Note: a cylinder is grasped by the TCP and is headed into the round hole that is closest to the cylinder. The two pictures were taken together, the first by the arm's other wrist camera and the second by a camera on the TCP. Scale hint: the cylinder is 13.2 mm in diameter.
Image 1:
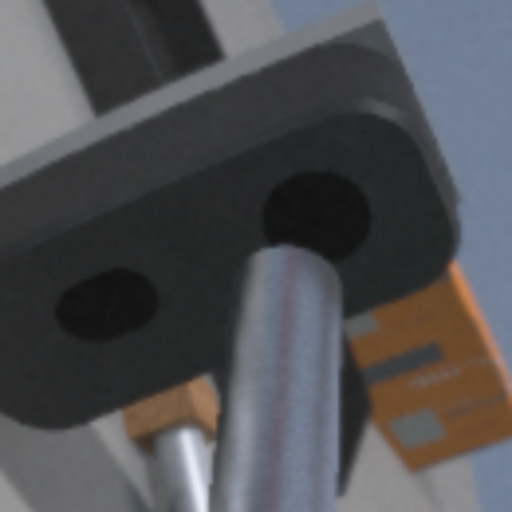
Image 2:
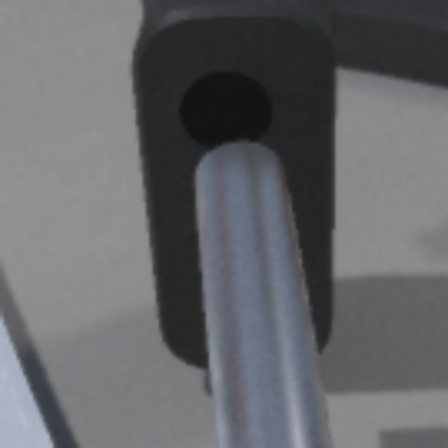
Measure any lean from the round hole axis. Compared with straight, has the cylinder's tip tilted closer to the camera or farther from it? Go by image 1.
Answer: Closer to the camera.

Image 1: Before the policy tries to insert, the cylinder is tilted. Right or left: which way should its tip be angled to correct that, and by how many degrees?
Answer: Left, 5 degrees

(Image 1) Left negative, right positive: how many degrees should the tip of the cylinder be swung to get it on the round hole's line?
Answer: -5°

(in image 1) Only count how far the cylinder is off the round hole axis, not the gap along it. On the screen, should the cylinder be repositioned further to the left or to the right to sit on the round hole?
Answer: It should be repositioned further to the right.

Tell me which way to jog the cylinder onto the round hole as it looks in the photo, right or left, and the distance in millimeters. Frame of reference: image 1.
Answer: Right, 4.5 millimeters

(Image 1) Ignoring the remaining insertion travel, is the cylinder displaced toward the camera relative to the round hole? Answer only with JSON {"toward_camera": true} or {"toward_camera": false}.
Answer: {"toward_camera": false}
